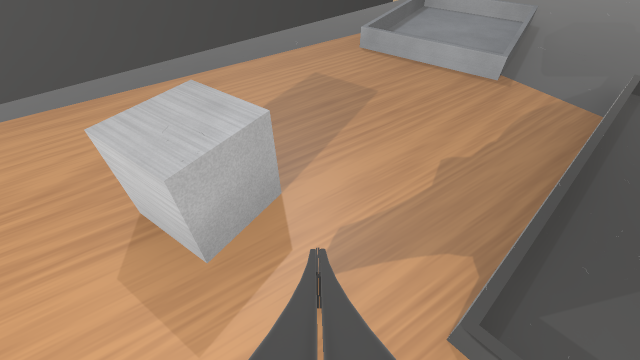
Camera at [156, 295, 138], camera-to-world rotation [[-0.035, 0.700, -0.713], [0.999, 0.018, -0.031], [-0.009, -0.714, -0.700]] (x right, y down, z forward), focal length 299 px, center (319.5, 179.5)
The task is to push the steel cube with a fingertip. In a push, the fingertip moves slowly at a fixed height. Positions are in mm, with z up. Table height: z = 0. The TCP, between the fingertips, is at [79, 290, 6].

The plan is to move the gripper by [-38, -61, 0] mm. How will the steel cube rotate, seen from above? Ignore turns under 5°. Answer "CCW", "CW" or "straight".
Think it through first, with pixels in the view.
The push goes from [318, 262] to [217, 202].
In the view, it goes mostly left.
The center of mass is at [198, 166]. Projected to the push's height, it's at [210, 196].
The push's line passes through the center of mass.
Pushing left, through the center of mass, slides it with almost no turn.
Answer: straight
